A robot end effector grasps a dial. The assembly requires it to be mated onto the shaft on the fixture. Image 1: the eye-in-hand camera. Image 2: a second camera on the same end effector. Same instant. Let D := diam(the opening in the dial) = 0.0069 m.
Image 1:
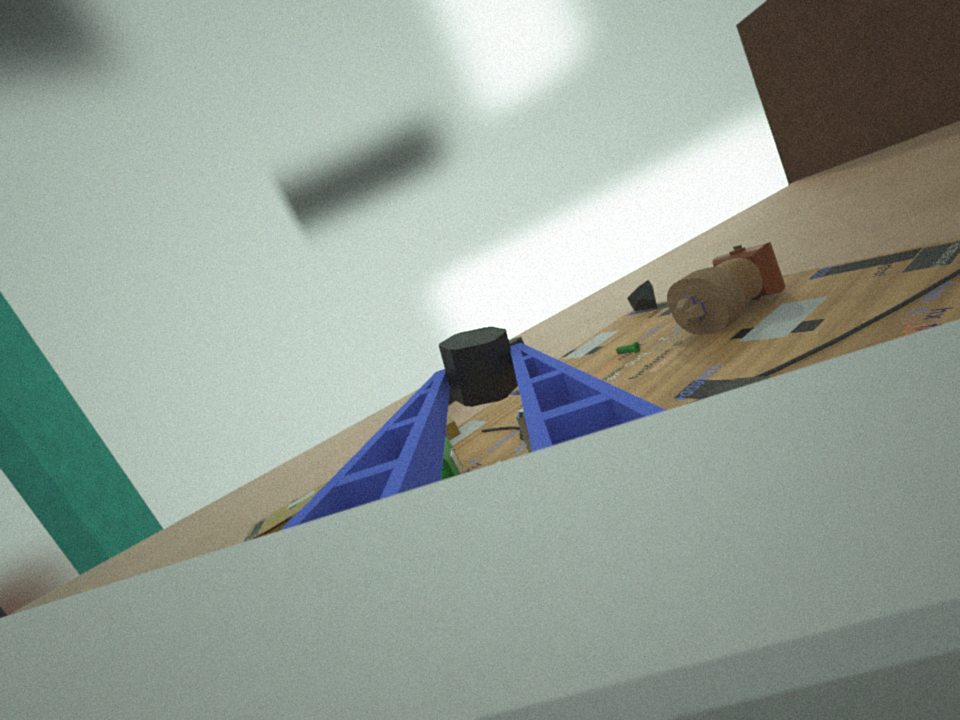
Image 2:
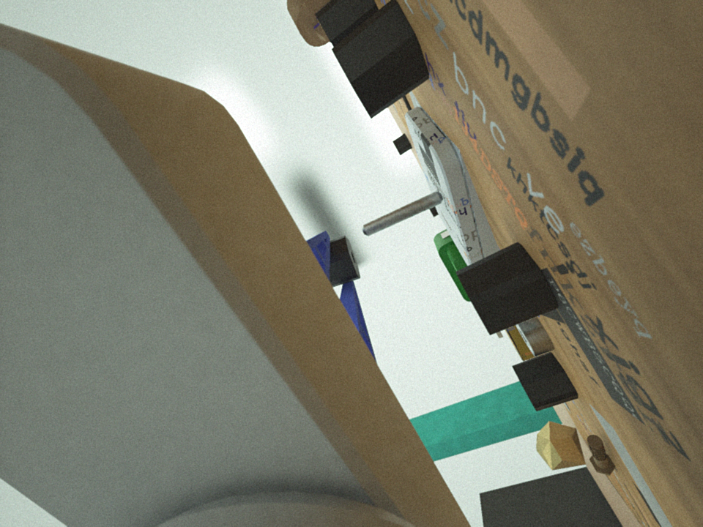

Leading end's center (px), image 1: x=485, y=391
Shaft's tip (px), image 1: x=522, y=409
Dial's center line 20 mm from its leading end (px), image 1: x=473, y=340
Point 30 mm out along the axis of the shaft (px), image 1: x=496, y=334
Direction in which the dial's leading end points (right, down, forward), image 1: [0.22, 0.93, 0.31]
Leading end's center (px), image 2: x=353, y=257
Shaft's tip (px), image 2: x=363, y=231
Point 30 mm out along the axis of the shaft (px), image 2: x=312, y=254
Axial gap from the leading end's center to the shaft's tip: 11 mm
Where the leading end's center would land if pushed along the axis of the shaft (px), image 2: x=372, y=248
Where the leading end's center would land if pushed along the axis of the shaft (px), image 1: x=495, y=418

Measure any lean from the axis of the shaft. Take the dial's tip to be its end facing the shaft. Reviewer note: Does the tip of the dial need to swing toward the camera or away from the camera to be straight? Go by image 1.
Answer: The tip needs to swing 5° toward the camera.

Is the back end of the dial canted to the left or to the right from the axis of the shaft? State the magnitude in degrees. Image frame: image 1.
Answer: Right, 6°

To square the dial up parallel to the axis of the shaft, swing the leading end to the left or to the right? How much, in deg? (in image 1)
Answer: Right, 6°

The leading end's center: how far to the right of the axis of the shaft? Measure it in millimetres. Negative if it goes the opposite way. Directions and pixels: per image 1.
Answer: -11

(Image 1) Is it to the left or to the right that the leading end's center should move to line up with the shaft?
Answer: Right

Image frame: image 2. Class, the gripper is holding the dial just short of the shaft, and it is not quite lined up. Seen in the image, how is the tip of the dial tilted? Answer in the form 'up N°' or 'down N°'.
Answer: down 5°

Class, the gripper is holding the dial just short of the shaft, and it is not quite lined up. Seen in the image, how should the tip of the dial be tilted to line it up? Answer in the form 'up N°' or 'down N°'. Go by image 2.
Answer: up 5°

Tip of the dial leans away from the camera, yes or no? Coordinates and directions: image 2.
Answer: Yes

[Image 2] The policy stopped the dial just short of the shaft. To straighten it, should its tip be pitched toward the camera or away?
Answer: Its tip should be pitched toward the camera.
